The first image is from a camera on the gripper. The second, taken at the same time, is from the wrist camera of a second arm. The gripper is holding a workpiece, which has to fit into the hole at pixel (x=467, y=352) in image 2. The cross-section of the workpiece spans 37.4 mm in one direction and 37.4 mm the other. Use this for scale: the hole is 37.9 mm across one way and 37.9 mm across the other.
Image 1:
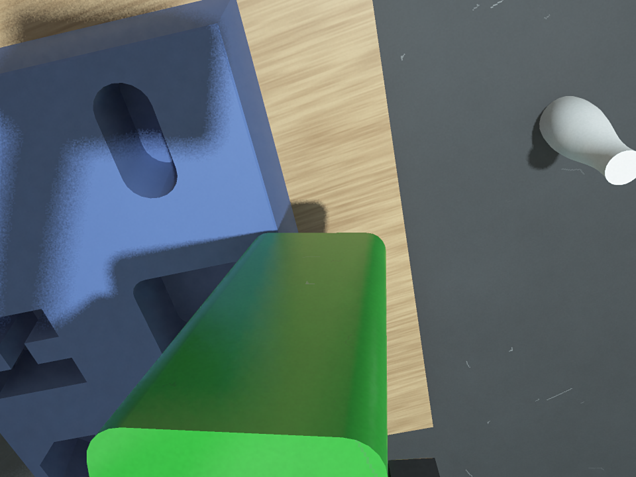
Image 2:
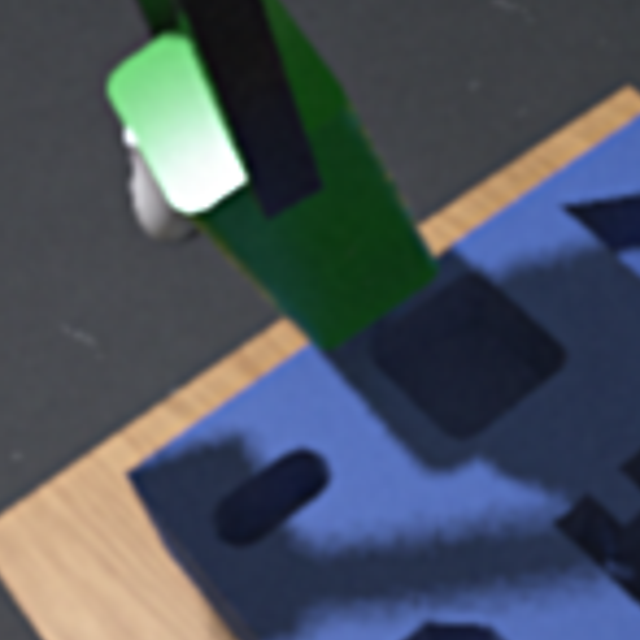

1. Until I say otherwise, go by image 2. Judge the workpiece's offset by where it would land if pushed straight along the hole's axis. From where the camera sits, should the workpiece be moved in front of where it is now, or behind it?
in front
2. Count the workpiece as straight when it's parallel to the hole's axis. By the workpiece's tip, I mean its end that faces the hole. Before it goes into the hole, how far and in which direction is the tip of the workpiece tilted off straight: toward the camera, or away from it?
15° away from the camera
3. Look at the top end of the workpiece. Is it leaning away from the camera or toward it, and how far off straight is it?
Toward the camera, 15 degrees
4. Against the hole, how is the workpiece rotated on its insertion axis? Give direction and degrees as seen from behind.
Clockwise 9°
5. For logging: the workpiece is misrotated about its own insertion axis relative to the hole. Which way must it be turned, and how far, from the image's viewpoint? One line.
counterclockwise 9 degrees
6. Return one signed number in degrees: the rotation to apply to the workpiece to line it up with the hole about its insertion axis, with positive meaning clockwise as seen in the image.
-9
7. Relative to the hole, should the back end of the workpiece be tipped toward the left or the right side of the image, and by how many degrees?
Toward the right side, 11 degrees
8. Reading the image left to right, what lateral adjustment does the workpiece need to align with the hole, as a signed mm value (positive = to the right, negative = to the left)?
+27.6 mm
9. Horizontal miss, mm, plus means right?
-27.6 mm
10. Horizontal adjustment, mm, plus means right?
27.6 mm
